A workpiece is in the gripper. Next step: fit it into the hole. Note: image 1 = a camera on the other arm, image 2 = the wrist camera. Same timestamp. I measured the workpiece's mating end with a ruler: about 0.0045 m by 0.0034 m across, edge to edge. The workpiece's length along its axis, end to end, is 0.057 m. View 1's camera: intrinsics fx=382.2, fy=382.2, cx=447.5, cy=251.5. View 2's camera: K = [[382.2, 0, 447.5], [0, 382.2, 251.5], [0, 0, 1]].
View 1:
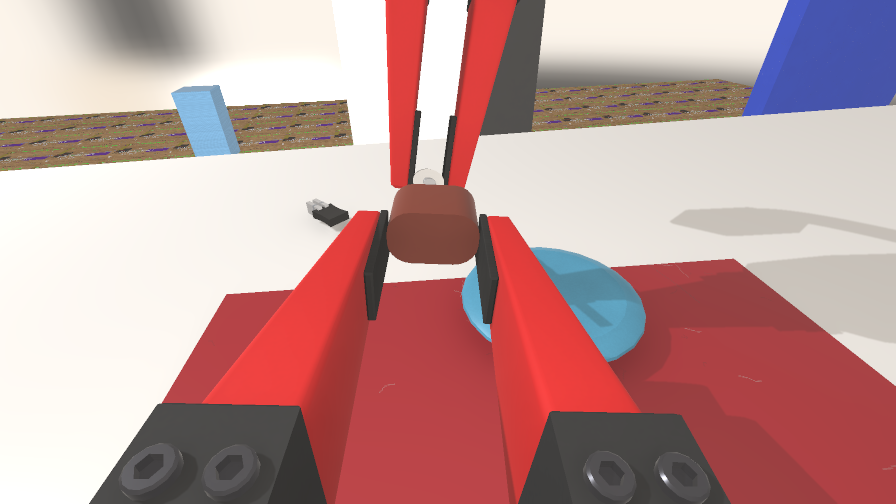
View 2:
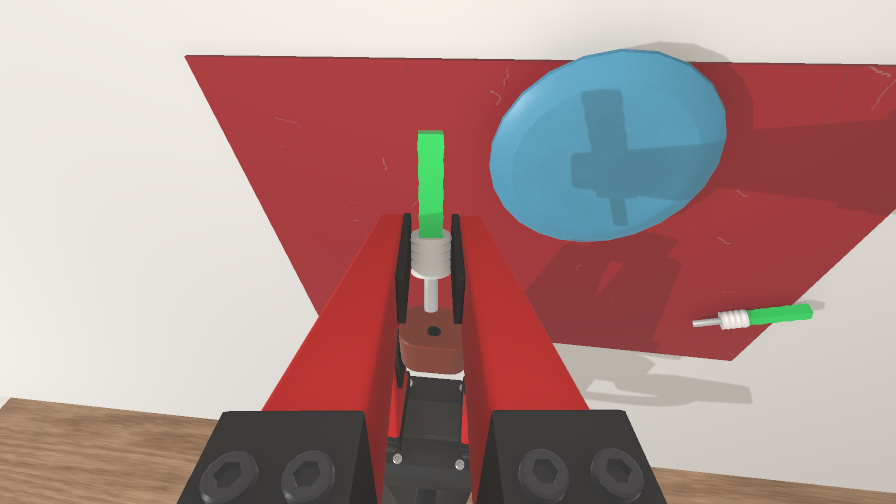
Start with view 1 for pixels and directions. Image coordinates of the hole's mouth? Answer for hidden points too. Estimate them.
(432, 203)
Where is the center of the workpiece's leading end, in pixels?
(429, 183)
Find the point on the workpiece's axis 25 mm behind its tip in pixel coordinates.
(427, 180)
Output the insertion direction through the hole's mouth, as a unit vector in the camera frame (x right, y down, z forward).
[0.01, 0.57, -0.82]
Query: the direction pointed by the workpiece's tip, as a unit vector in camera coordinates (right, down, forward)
[0.08, 0.22, -0.97]
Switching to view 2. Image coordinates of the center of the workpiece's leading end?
(431, 309)
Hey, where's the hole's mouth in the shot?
(434, 330)
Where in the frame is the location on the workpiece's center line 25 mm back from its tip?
(430, 241)
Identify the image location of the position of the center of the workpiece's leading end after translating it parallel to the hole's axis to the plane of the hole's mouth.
(430, 331)
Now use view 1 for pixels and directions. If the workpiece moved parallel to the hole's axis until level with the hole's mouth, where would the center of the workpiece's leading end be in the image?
(428, 201)
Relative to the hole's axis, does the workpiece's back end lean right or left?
left
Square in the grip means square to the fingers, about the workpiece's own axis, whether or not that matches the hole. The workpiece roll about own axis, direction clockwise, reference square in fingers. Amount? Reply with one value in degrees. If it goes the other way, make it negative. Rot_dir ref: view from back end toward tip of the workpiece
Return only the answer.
-1
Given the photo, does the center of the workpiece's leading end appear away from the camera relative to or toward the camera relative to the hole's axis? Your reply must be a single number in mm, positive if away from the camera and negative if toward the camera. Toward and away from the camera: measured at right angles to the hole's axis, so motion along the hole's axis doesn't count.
-0.5
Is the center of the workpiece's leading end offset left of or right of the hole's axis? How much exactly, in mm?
left, 1.3 mm
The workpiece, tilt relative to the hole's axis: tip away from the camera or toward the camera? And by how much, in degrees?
toward, 22°
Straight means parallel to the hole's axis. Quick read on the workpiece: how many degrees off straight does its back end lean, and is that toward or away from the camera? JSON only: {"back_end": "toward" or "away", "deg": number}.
{"back_end": "away", "deg": 22}
